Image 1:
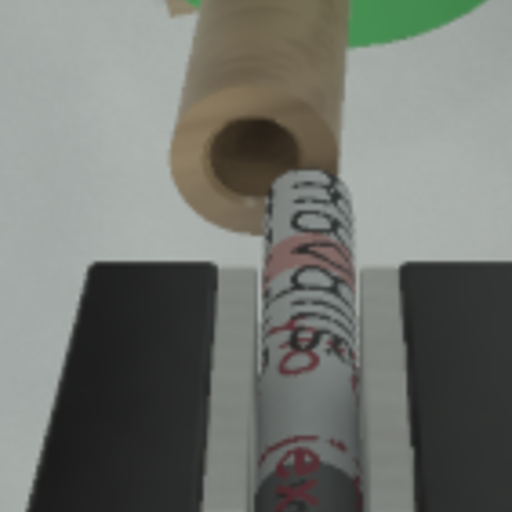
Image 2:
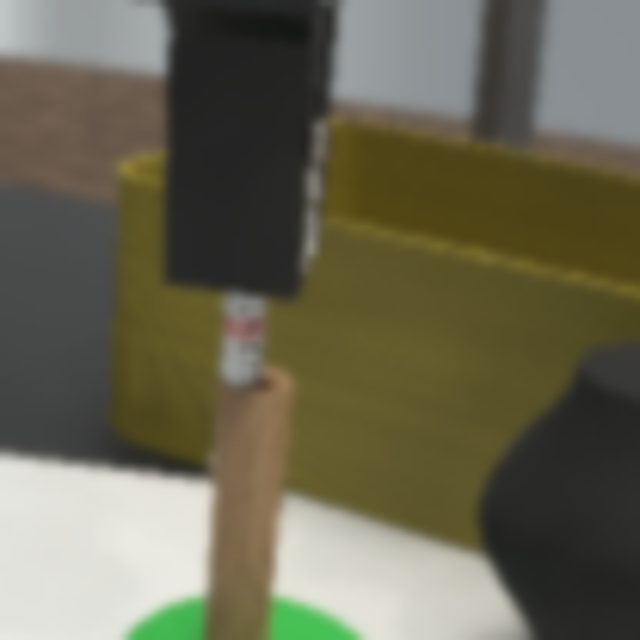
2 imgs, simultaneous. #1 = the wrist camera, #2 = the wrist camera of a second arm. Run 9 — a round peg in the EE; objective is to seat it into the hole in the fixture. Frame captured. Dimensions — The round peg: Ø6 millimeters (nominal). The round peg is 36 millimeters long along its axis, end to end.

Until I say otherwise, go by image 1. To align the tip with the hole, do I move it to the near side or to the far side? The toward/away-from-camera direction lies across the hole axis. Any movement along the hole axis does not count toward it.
near side
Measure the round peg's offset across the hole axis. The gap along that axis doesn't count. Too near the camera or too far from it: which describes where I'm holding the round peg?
Too far from it.
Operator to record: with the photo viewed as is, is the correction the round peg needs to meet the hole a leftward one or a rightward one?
Leftward
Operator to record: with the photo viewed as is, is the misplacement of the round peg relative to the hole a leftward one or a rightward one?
Rightward
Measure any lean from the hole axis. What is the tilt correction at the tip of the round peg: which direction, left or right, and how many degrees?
Right, 3°
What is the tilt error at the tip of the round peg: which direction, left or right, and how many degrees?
Left, 3°
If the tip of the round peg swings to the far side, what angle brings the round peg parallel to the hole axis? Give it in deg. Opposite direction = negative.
0
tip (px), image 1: (308, 206)
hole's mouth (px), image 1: (254, 161)
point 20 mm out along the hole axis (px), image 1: (229, 340)
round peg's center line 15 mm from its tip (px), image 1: (308, 345)
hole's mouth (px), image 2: (255, 381)
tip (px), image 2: (241, 374)
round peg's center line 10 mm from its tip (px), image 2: (244, 317)
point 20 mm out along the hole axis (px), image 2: (265, 263)
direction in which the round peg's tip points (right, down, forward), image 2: [-0.06, 0.88, 0.47]
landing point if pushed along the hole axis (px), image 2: (240, 390)
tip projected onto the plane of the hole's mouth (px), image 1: (310, 185)
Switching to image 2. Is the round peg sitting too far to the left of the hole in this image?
Yes
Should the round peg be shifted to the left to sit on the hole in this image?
No
